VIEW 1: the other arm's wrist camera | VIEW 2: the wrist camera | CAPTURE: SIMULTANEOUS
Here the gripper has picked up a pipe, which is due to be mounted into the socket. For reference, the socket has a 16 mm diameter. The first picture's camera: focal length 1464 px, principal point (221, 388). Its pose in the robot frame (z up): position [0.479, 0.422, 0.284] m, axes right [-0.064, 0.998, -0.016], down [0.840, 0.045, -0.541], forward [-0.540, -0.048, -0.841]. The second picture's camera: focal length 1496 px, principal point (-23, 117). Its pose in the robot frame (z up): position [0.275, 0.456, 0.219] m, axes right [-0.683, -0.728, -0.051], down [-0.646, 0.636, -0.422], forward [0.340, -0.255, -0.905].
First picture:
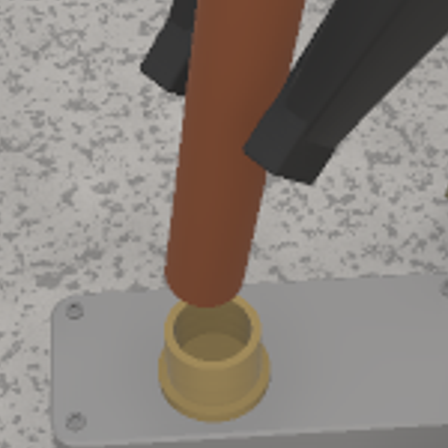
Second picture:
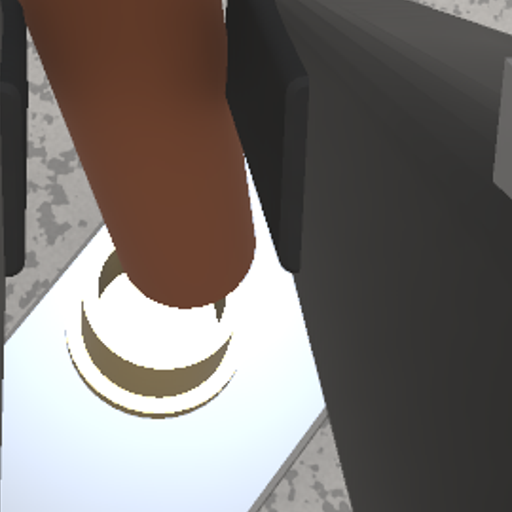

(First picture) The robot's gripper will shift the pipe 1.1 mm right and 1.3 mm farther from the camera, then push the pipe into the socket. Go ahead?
Not yet. That move goes the wrong way. Tilt the pipe's back end 6 degrees left and 7 degrees farther from the camera, pivoting on its tip. Move the pipe 1.1 mm right and 1.3 mm closer to the camera. Then guide it straight in.
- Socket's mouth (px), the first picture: (212, 328)
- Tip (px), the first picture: (204, 272)
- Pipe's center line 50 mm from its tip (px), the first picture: (231, 116)
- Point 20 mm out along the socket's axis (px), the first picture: (210, 268)
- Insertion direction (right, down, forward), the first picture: [0.02, 0.54, 0.84]
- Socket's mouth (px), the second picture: (161, 291)
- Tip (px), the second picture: (186, 242)
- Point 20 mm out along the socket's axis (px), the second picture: (172, 234)
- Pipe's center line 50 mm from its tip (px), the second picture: (132, 41)
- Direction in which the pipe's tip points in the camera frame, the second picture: [0.21, 0.41, 0.89]
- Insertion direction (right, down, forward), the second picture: [0.05, 0.42, 0.91]
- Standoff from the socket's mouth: 17.2 mm
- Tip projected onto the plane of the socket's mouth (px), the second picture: (175, 290)
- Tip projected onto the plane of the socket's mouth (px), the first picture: (206, 323)

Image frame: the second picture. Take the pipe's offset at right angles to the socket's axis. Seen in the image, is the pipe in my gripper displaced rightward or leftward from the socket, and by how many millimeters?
Rightward, 1.7 mm

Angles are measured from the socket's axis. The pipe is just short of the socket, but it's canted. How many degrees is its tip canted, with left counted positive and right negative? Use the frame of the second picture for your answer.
-9°

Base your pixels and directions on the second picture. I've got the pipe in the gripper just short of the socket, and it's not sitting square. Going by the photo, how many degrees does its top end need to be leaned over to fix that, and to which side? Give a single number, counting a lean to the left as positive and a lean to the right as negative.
-9°
